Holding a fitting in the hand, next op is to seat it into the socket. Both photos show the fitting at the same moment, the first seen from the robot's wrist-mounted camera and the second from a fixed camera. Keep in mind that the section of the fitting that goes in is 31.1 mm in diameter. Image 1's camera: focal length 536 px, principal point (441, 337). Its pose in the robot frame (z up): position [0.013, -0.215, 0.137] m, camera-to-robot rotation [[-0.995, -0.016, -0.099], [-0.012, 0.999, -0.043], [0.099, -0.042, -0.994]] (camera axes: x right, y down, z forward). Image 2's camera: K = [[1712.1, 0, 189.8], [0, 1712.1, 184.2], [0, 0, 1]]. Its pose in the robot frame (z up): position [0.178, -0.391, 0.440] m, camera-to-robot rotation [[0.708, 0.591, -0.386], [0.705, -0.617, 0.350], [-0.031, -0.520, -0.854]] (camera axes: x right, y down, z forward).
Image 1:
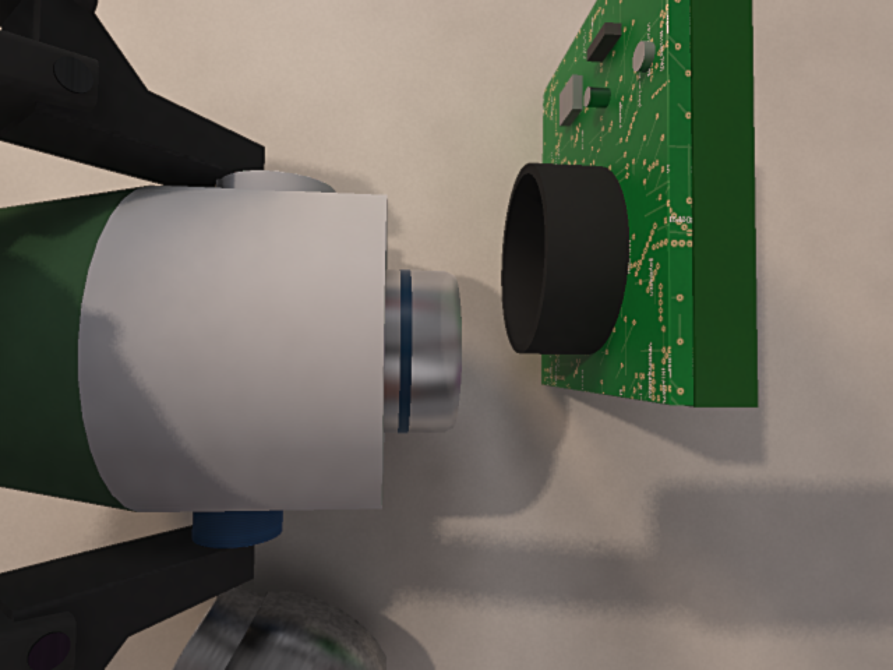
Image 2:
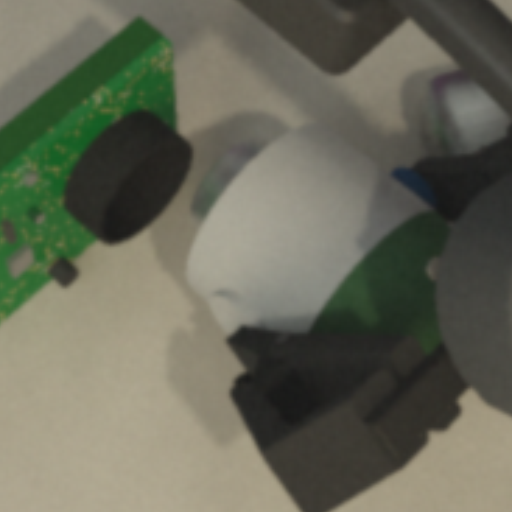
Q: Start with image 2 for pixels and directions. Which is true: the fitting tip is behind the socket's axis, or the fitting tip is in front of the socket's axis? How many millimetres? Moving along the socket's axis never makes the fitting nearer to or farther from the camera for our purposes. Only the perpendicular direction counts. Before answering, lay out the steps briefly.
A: Image 2: tip at (227, 180), socket at (146, 192)
Image 1: tip at (451, 351), socket at (520, 260)
Let g be the gap along the axis, d the offset away from image 2's camera, and s the offset downward in image 2
s ≈ -17.0 mm
In image 2 it looks 15.0 mm out along the axis: 0.92 g + 0.4 d + 0.01 s = 15.0
In image 1 it looks 18.0 mm across the axis (down is positive): 0.55 d - 0.84 s = 18.0
Solving: g = 13.5 mm, d = 6.8 mm
=> 6.8 mm behind
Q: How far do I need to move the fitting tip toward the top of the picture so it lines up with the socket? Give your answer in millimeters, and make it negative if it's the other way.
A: -17.0
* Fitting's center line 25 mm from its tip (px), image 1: (321, 350)
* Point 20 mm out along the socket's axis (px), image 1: (420, 257)
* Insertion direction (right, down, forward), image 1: [0.99, 0.02, 0.10]
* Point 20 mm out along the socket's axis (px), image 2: (197, 235)
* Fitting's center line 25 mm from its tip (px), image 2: (293, 234)
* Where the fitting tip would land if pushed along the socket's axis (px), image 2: (192, 151)
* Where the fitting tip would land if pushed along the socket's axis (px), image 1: (520, 352)
